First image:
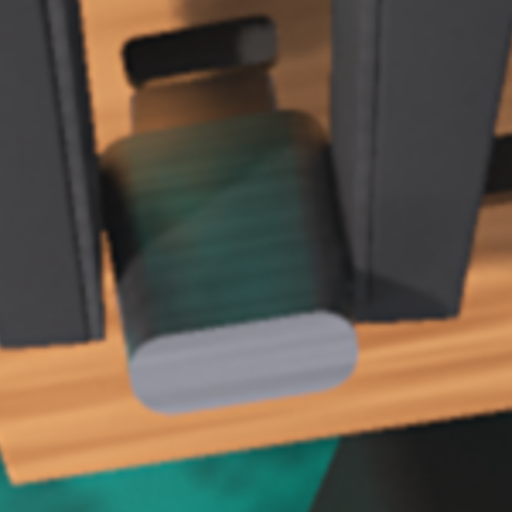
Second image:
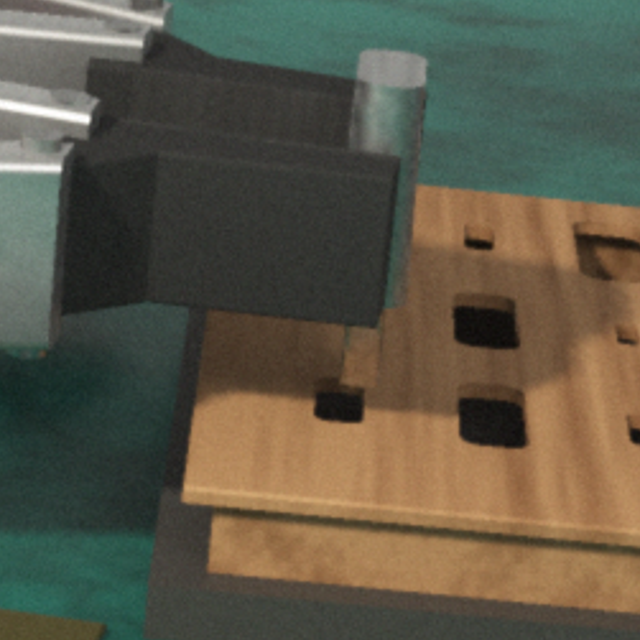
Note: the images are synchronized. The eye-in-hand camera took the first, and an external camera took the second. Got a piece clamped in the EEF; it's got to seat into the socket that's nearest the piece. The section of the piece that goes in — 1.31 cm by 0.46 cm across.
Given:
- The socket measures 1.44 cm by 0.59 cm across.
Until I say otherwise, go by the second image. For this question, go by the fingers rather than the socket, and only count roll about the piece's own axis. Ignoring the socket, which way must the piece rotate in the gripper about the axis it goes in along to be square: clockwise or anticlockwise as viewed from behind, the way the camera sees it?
clockwise

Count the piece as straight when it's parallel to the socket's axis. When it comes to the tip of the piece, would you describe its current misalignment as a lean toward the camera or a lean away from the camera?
Toward

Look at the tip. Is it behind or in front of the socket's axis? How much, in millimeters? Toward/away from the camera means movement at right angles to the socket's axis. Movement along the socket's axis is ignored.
0 mm

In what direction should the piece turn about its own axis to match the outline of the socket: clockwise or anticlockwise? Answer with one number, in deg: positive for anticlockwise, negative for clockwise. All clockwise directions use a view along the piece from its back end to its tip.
2
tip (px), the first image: (202, 99)
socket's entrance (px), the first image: (200, 54)
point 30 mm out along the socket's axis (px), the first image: (219, 257)
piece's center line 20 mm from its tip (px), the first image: (222, 231)
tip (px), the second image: (360, 369)
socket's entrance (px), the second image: (339, 399)
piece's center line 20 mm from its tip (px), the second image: (377, 206)
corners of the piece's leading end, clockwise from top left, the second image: (343, 350), (380, 354), (376, 388), (339, 384)
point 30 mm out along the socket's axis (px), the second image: (365, 158)
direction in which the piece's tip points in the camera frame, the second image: [-0.11, 0.93, 0.36]
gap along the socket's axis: 4 mm
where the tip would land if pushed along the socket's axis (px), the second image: (356, 402)
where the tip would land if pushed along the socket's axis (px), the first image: (199, 74)

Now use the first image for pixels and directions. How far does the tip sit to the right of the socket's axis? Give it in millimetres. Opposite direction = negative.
0
